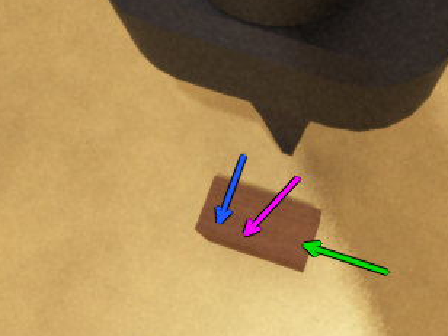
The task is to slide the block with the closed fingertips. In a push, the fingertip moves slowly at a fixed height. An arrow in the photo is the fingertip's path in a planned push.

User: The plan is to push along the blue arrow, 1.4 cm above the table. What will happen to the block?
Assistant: It slides, and turns counterclockwise by about 40° (seen from above).
